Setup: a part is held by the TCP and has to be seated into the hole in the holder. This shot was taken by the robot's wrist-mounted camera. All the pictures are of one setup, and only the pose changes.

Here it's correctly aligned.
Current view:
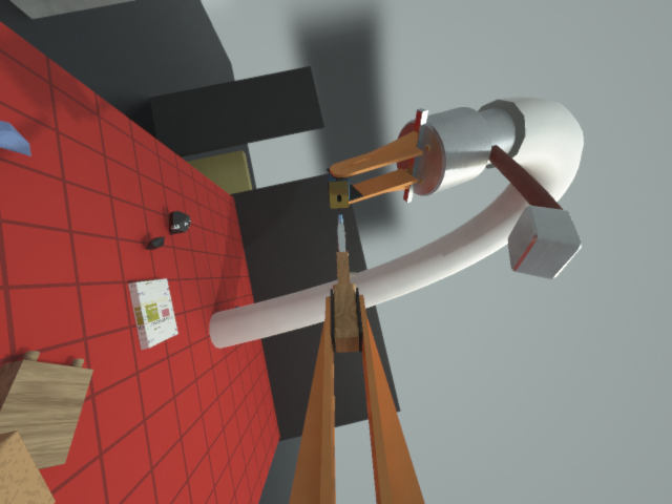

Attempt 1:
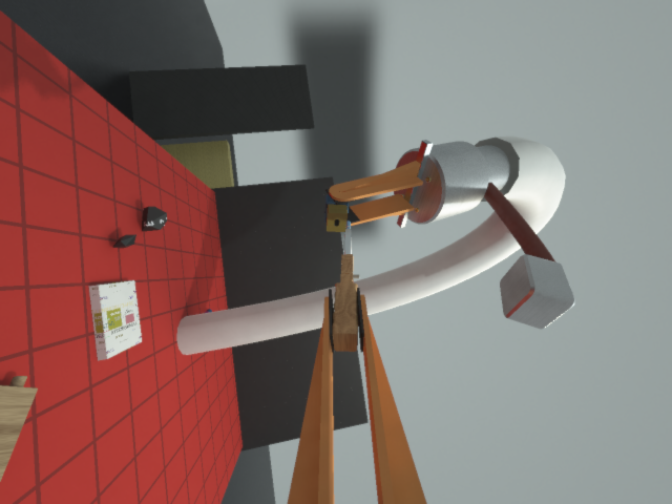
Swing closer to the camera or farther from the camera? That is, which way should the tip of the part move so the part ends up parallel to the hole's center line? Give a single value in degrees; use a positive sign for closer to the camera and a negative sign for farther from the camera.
+5

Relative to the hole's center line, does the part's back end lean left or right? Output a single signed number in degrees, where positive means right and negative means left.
-4

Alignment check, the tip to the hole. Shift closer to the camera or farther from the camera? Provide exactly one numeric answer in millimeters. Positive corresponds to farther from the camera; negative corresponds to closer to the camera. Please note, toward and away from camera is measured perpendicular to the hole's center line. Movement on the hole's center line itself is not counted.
+2.3
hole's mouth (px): (336, 222)
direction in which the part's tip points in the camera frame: [0.05, -0.66, 0.75]
